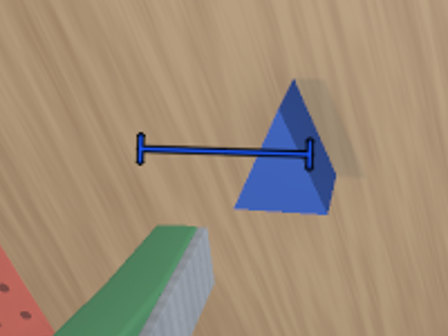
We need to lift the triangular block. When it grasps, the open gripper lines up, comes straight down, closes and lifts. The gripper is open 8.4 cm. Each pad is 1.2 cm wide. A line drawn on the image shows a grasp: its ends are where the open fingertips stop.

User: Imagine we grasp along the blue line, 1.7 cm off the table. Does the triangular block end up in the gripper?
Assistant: No.
